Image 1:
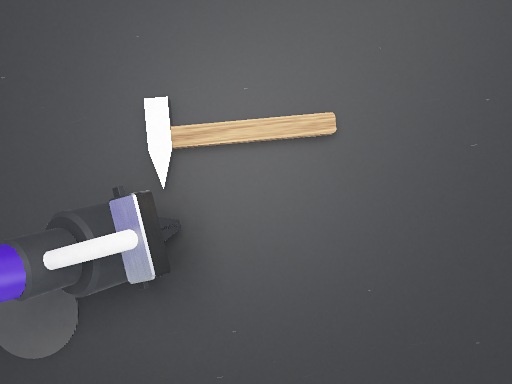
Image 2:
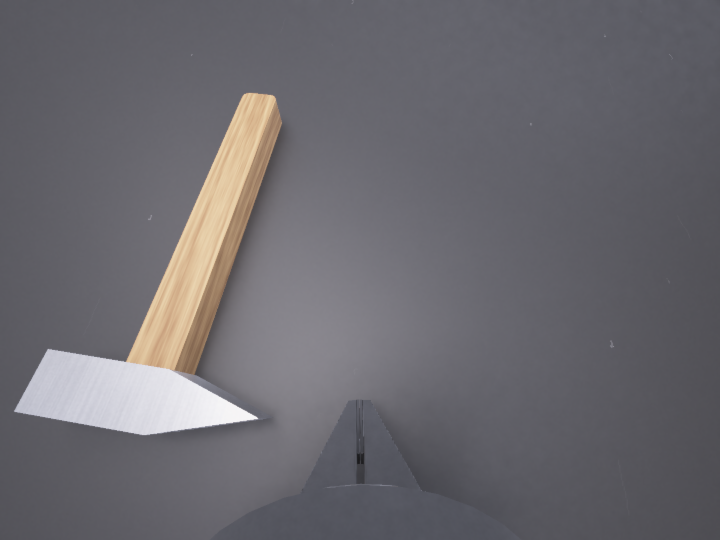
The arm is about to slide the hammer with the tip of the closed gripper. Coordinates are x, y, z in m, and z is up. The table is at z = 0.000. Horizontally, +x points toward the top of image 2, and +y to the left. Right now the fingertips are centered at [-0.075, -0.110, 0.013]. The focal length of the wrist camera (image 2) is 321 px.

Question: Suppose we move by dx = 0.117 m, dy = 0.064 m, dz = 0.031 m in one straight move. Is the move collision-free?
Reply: Yes.
